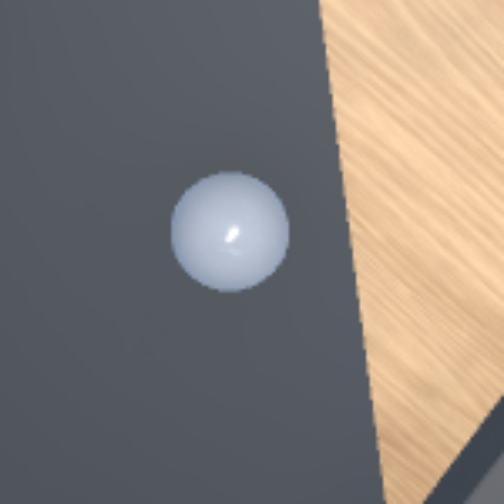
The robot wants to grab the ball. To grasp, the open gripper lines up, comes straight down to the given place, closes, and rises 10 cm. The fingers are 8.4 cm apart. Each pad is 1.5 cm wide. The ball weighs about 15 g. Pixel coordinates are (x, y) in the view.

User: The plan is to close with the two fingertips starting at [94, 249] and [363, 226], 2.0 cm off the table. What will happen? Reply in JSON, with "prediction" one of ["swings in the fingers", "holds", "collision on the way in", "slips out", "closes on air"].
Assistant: {"prediction": "holds"}
